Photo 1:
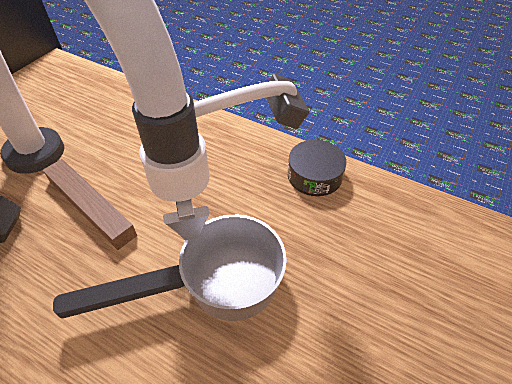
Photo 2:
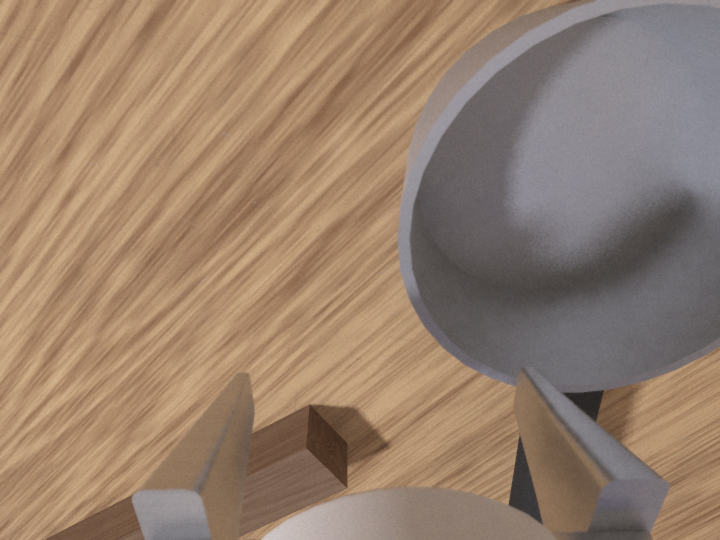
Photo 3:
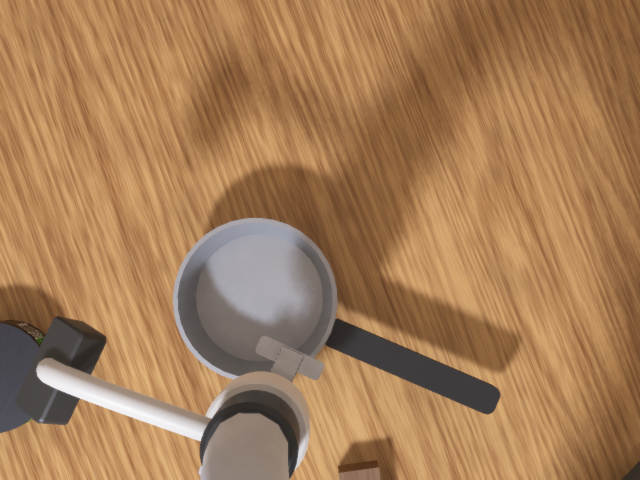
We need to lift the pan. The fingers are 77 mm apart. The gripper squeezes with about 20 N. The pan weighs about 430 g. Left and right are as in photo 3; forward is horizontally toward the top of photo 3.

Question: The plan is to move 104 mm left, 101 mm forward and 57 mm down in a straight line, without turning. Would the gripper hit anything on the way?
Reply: Yes.
